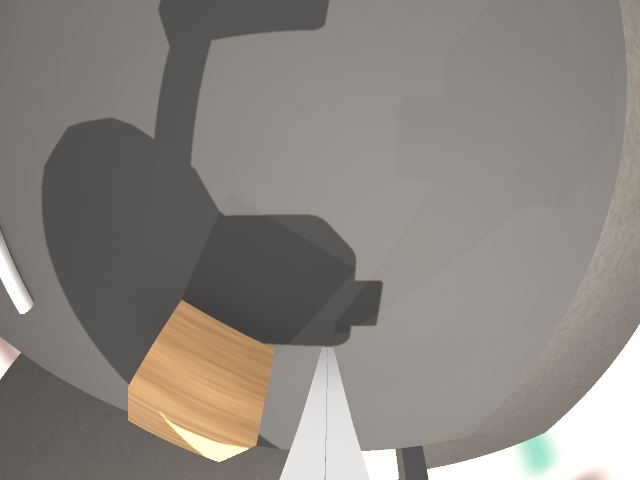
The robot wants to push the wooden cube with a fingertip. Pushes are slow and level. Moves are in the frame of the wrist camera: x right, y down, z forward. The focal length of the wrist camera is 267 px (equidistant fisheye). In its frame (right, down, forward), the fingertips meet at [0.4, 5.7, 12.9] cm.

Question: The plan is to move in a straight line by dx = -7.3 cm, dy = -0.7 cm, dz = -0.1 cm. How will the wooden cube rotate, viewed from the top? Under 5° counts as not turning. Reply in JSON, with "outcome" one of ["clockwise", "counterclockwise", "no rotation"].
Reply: {"outcome": "counterclockwise"}

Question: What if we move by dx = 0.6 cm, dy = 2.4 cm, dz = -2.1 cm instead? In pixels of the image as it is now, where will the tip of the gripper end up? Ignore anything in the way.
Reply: [341, 411]

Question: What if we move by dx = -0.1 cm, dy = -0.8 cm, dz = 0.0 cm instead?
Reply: [325, 337]

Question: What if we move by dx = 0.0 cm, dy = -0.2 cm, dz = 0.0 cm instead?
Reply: [327, 347]
